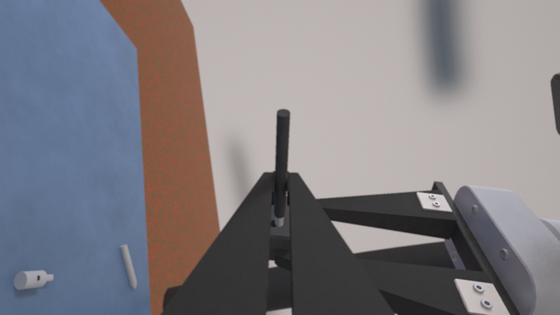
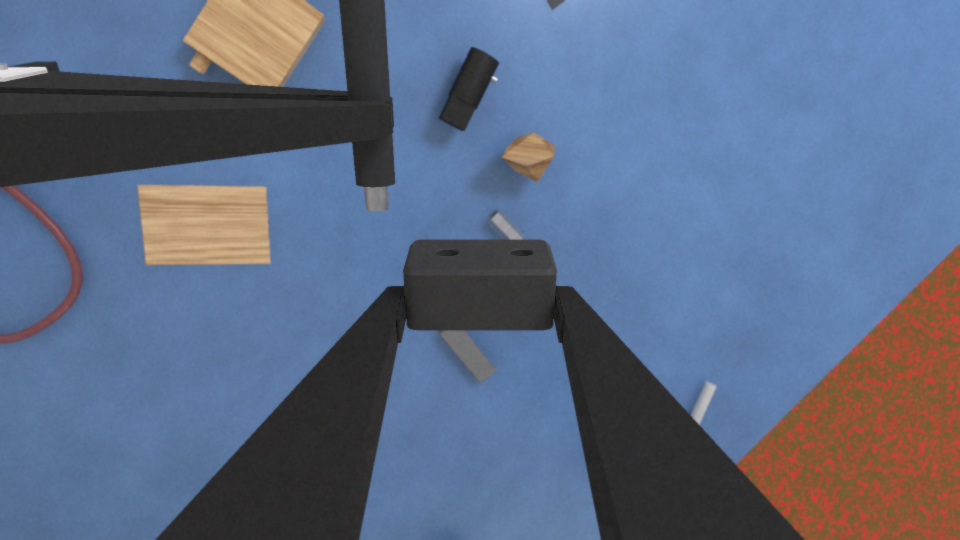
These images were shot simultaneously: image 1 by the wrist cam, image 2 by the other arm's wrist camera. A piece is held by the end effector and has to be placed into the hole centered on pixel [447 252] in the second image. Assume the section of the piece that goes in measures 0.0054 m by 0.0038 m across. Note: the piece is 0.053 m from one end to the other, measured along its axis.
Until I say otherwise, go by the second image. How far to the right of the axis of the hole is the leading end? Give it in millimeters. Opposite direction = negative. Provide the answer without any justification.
-16.0

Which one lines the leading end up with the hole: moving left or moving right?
right

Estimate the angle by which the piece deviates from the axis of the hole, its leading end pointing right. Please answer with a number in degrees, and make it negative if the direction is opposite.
-1

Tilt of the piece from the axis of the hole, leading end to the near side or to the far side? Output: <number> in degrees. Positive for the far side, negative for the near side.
1

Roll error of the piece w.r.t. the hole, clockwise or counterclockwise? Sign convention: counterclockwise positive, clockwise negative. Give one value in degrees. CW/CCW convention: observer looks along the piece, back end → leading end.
7

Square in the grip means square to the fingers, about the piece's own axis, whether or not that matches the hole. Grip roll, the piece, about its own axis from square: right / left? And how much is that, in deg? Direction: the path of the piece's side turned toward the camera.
0 degrees

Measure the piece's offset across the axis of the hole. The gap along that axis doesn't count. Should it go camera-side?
No.

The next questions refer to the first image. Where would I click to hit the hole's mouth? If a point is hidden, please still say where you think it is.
[274, 223]

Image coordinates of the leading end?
[279, 223]

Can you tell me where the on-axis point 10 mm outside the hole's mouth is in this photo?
[274, 207]

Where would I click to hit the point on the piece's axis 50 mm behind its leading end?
[283, 118]

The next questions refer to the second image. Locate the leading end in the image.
[377, 208]

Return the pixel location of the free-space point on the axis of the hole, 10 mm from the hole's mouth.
[446, 214]

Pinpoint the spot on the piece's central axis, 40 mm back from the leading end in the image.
[363, 19]

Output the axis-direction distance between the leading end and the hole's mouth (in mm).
13.1 mm

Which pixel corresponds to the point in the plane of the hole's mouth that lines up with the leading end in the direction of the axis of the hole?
[381, 259]

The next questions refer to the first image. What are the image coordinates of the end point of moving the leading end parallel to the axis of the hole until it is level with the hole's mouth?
[279, 245]

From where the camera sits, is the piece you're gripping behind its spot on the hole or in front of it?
In front

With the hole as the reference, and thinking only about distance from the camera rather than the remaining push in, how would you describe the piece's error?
Closer to the camera than the target
